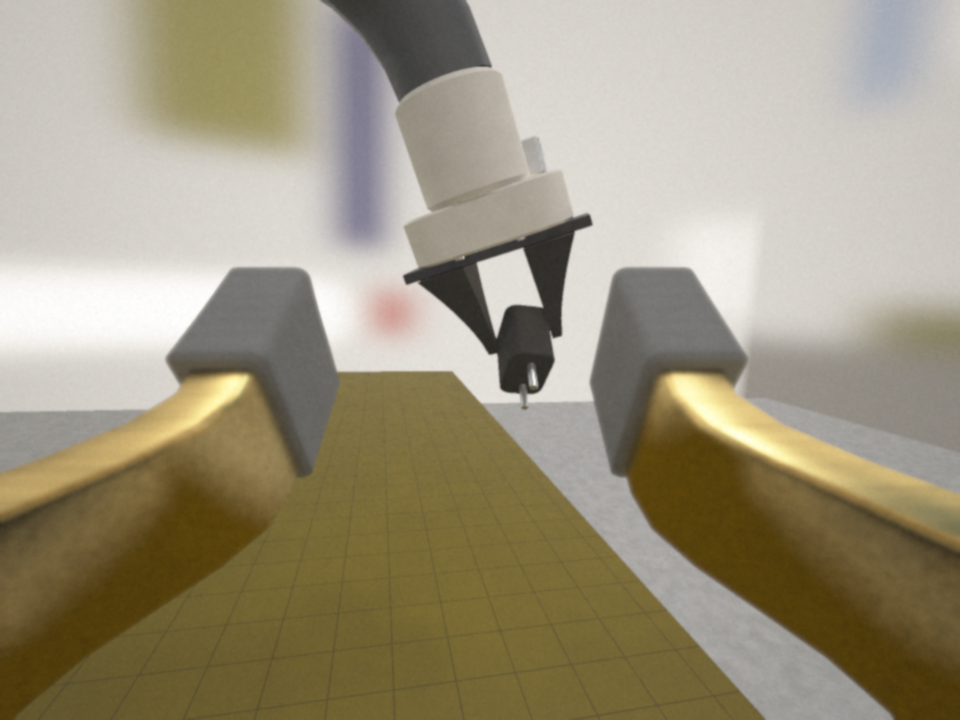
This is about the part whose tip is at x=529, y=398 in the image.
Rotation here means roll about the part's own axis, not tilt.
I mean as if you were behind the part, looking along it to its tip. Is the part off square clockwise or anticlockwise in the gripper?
Anticlockwise

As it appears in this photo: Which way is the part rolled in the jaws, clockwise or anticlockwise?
Clockwise

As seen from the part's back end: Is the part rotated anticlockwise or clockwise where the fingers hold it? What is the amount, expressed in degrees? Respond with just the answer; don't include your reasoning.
30.5 degrees anticlockwise
